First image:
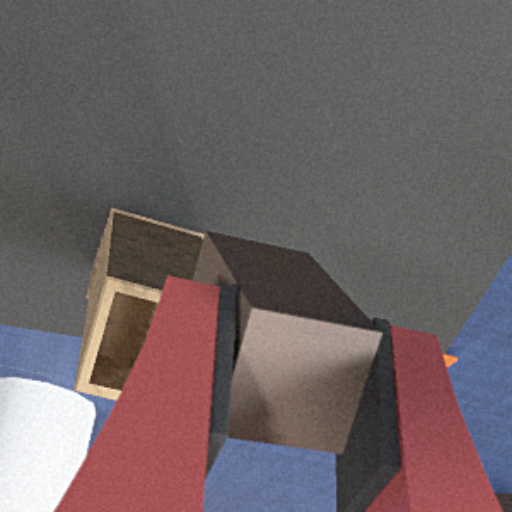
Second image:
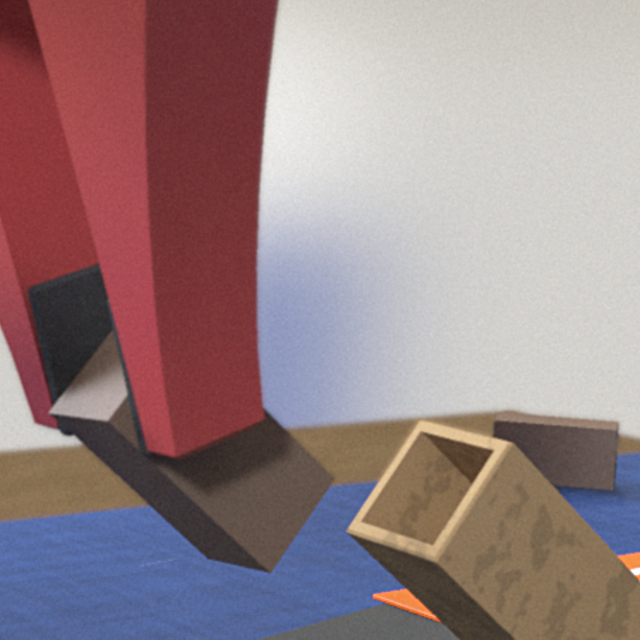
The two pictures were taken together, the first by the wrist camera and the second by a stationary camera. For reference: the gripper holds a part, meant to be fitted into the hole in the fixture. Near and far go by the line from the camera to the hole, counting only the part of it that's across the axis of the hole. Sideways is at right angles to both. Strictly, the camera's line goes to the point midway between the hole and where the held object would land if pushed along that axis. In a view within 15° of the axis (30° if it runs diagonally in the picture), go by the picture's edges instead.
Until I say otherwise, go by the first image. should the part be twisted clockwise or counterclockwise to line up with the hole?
clockwise
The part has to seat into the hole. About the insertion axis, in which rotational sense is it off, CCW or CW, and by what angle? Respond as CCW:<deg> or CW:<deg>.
CCW:3
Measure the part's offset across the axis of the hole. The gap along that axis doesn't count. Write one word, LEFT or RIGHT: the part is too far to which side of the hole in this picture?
RIGHT
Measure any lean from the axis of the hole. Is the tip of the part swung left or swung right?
It's swung left.
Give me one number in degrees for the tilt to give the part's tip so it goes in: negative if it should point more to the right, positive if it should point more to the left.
-4°
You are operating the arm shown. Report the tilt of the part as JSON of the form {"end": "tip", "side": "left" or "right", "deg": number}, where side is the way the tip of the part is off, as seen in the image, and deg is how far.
{"end": "tip", "side": "left", "deg": 4}
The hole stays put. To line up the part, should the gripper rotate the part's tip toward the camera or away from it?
Rotate the tip 5° away from the camera.
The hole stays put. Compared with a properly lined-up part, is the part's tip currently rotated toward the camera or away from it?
The tip is rotated 5° toward the camera.
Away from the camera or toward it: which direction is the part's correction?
Away from the camera.
